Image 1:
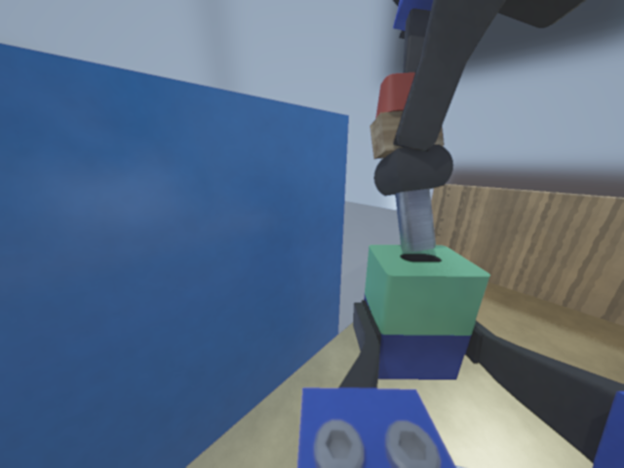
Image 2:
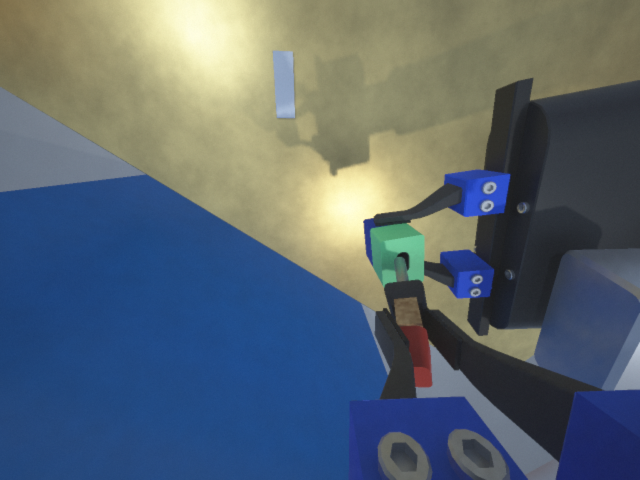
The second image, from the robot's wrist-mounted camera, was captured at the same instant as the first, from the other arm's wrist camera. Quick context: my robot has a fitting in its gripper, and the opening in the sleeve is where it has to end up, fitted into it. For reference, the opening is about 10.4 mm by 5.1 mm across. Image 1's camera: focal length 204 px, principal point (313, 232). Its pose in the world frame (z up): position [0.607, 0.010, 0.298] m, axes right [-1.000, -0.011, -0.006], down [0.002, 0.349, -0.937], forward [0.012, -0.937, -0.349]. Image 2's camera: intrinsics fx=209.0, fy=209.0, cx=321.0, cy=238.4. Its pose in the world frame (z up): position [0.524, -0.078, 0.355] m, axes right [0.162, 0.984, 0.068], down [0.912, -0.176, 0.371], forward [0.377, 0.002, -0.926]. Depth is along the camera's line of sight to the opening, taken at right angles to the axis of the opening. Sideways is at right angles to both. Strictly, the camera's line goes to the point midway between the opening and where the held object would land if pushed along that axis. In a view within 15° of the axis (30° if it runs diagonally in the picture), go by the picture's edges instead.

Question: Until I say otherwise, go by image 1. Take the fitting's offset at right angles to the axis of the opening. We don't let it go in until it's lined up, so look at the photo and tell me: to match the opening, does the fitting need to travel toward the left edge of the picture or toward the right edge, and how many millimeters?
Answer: Toward the right edge, 1 mm
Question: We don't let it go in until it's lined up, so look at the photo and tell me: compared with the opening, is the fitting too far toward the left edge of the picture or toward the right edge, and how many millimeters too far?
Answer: Toward the left edge, 1 mm
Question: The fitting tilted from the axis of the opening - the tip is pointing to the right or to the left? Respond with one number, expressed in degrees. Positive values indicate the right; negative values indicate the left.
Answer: 15
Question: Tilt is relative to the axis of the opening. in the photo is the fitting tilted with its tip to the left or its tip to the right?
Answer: right
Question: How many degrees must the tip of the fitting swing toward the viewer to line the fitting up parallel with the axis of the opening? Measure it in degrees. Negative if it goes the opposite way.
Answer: -10
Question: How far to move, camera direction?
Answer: 2 mm toward the camera.
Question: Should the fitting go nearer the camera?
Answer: Yes
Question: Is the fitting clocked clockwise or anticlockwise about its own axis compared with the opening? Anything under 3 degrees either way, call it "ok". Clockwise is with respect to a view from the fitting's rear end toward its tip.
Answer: Anticlockwise
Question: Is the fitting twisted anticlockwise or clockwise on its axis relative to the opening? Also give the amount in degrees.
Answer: 10 degrees anticlockwise
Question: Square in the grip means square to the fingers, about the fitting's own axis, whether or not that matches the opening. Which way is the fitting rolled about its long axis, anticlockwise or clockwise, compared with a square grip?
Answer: Anticlockwise
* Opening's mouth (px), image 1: (420, 258)
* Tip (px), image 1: (418, 249)
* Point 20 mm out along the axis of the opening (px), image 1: (433, 186)
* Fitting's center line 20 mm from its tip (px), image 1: (410, 180)
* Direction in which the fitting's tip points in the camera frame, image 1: [0.14, 0.99, 0.05]
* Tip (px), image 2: (400, 265)
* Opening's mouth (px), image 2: (402, 262)
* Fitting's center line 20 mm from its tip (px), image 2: (405, 298)
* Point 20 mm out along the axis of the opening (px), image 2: (424, 287)
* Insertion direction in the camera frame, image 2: [-0.04, -0.37, 0.93]
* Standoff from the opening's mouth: 2 mm
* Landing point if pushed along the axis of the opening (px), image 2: (398, 263)
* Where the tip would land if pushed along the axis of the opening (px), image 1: (417, 255)
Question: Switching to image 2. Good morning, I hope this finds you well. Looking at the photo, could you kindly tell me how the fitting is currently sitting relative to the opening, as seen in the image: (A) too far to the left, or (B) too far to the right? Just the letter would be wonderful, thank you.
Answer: A
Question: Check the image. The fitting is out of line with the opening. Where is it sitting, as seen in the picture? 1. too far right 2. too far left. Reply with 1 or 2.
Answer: 2
